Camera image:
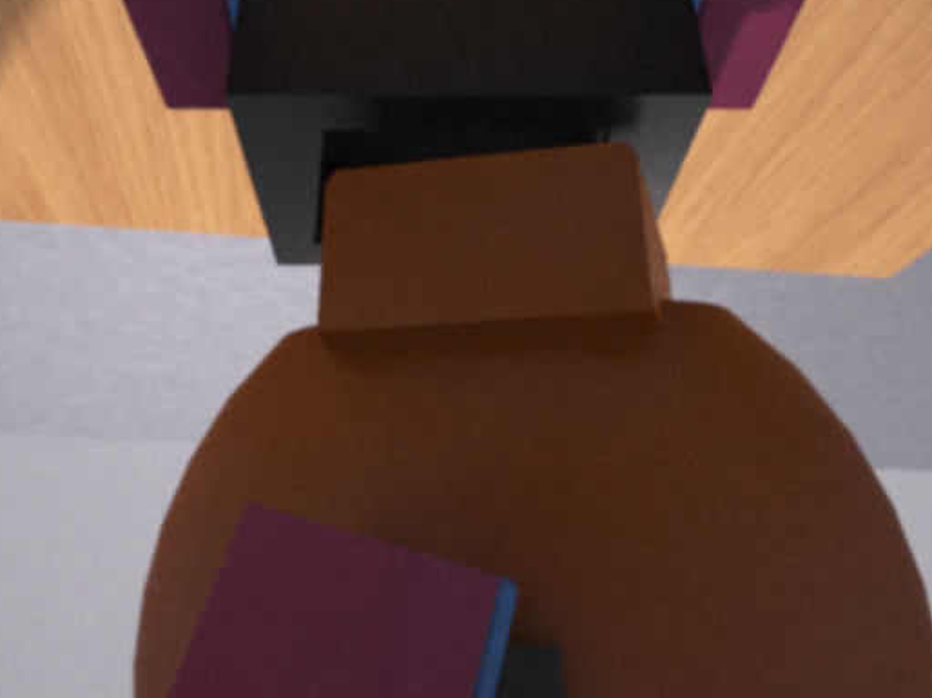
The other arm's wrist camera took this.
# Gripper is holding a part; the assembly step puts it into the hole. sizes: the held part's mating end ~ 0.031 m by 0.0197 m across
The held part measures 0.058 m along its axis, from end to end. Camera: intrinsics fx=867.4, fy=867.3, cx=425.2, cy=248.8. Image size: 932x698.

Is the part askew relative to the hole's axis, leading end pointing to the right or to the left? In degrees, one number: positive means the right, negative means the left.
0.7
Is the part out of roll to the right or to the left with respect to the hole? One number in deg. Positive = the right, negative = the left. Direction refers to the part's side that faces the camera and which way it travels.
-11.9
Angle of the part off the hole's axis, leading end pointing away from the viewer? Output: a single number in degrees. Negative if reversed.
-4.7
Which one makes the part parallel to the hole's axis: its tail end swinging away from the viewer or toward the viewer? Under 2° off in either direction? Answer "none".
toward
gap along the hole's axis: 0.54 cm
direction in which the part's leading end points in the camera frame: [0.01, -0.91, 0.42]
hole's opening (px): [462, 192]
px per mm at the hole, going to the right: 10.1
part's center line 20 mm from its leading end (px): [498, 430]
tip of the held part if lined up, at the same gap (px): [463, 240]
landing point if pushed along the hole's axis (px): [490, 160]
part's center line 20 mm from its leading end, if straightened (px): [502, 424]
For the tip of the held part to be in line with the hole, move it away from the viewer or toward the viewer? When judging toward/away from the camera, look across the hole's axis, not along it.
away
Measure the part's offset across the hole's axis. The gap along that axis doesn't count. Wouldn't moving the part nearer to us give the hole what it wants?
No
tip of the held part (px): [492, 209]
